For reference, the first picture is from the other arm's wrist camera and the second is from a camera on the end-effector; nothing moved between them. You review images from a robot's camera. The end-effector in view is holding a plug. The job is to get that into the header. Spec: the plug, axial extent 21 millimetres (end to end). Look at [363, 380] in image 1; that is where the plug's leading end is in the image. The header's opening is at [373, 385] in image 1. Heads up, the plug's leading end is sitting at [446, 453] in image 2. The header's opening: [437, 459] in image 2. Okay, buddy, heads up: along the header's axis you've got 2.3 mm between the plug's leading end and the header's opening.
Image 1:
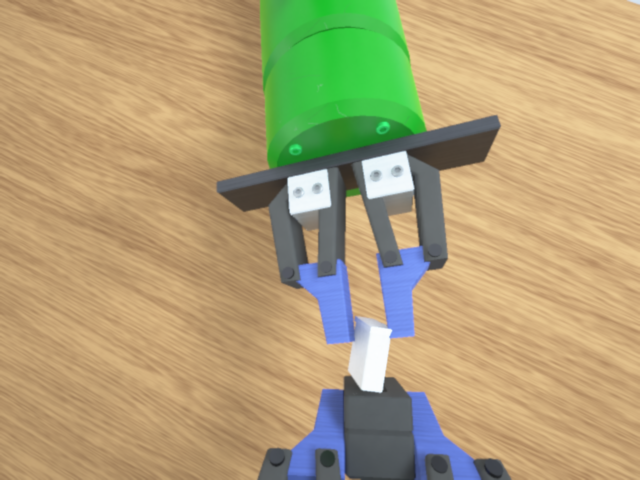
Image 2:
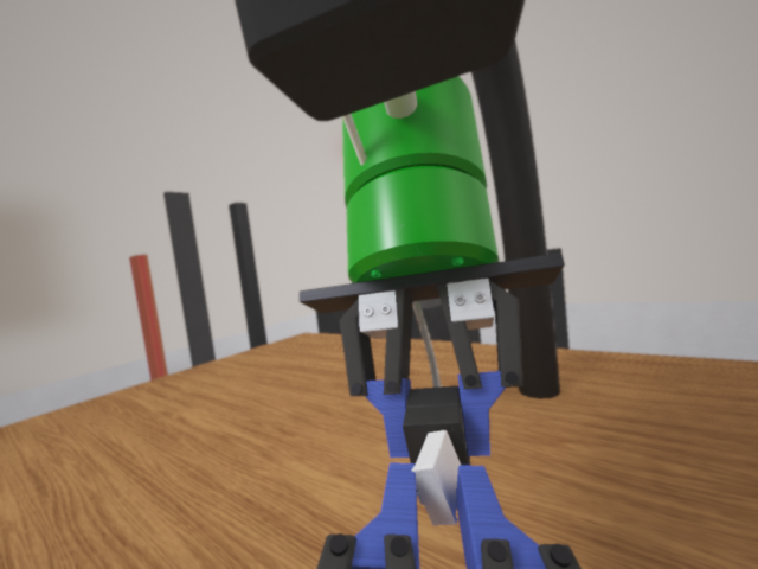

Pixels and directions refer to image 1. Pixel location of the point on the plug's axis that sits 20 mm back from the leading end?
[372, 325]

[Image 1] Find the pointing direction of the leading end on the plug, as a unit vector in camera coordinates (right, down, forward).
[-0.18, 0.98, -0.09]

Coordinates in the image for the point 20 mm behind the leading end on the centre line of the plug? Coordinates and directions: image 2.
[433, 495]

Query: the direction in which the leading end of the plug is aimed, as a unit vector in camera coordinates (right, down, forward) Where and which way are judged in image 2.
[0.37, -0.22, 0.90]

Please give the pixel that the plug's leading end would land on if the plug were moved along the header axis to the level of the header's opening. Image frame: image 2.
[446, 448]

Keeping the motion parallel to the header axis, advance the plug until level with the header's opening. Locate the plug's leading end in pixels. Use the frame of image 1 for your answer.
[363, 387]

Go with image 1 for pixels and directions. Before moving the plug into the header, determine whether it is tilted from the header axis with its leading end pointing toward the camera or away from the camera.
Away

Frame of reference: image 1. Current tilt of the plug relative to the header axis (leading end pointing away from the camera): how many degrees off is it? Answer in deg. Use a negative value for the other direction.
+6

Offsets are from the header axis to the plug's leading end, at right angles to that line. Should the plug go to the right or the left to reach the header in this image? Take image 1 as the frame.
The right

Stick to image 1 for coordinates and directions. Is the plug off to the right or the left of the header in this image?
The left

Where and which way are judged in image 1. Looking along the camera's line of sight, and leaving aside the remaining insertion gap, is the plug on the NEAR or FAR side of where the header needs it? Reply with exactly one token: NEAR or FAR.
NEAR

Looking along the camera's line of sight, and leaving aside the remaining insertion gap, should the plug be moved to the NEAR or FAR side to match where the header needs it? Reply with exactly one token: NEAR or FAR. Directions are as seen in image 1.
FAR

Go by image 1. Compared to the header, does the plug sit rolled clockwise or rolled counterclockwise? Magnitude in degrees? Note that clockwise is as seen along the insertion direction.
Counterclockwise, 14°

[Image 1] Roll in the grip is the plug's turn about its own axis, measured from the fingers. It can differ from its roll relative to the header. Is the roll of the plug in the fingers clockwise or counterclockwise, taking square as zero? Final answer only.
Counterclockwise

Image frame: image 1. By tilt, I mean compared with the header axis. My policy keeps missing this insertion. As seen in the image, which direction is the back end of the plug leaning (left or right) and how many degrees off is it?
Right, 10 degrees

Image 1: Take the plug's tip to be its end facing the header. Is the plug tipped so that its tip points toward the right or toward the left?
Its tip points toward the left.

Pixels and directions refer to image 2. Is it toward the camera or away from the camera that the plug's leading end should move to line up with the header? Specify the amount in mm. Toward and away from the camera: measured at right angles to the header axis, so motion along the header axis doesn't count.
Away, 5.3 mm

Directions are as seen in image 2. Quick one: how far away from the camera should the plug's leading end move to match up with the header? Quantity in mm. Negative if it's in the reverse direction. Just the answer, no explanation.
+5.3

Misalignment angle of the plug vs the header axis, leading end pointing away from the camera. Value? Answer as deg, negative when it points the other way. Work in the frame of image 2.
+6

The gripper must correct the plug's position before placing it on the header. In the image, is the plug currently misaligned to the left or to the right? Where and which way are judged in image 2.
To the right

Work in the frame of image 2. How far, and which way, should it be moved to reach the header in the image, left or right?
3.0 mm left
